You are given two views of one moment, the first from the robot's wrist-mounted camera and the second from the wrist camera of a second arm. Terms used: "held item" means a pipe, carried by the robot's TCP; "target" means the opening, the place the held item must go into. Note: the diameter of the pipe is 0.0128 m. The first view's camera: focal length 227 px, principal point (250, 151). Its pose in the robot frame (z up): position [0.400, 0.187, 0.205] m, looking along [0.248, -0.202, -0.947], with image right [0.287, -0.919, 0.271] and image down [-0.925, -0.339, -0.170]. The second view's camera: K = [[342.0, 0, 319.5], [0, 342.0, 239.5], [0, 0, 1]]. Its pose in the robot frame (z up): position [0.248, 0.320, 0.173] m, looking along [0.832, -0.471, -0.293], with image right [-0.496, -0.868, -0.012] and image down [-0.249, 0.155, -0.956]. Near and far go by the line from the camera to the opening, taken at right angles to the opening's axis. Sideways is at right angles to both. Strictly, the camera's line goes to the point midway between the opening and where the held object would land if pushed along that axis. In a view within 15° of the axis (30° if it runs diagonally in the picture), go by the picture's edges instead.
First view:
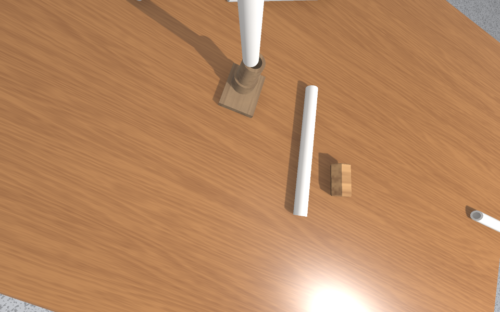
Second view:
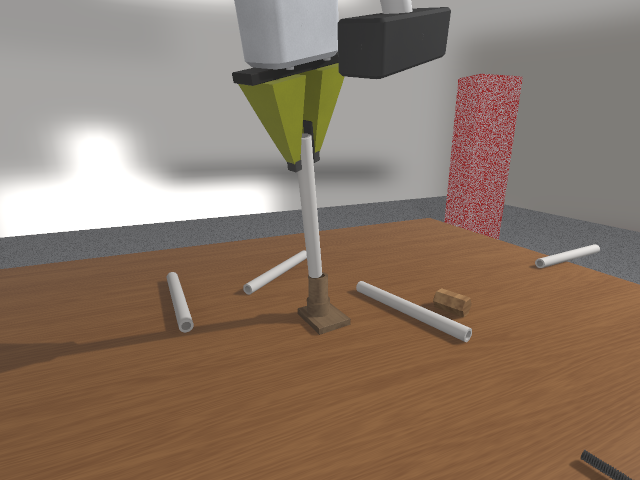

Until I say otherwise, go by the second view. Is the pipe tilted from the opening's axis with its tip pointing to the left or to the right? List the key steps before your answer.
Tip at (315, 273)
50 mm back along its center line: (311, 229)
If it were straight, that would be at (314, 222)
The difference has a component of 3.3 px to the left
At about 1.13 px/mm, that's 3.3 / 1.13 = 2.9 mm
Its top leans asin(2.9 / 50) = 3° that way, so its tip points to the right
Final answer: Right
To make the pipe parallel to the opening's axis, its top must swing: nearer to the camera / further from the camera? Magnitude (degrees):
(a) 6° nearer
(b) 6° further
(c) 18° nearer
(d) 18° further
d
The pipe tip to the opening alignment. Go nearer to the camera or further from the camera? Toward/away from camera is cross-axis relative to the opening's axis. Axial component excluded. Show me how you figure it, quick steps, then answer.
The second view: tip at (315, 273), opening at (318, 275)
The first view: tip at (250, 58), opening at (254, 61)
Let g be the gap along the axis, d the offset away from the second view's camera, and s the offset to the right in the second view
s ≈ -2.4 mm
In the second view it looks 1.7 mm out along the axis: 0.92 g + 0.39 d = 1.7
In the first view it looks 0.2 mm out along the axis: 0.58 g + 0.76 d - 0.3 s = 0.2
Solving: g = 3.2 mm, d = -3.1 mm
Final answer: Further
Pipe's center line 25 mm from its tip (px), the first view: (250, 43)
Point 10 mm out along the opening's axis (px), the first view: (258, 54)
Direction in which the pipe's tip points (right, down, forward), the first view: [0.00, 0.00, 1.00]
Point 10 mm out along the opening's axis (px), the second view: (317, 265)
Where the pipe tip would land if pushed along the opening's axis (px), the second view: (315, 276)
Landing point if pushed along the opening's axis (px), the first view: (249, 61)
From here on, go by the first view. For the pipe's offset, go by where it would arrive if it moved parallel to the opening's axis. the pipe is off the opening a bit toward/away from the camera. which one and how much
toward, 2.1 mm
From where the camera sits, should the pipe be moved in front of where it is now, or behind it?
behind
